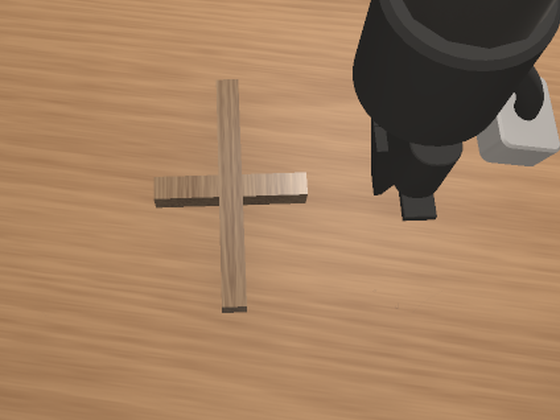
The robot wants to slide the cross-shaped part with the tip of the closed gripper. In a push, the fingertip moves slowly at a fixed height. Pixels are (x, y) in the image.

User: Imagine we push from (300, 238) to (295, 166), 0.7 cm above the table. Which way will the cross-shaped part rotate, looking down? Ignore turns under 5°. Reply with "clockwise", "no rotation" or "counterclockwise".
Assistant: counterclockwise
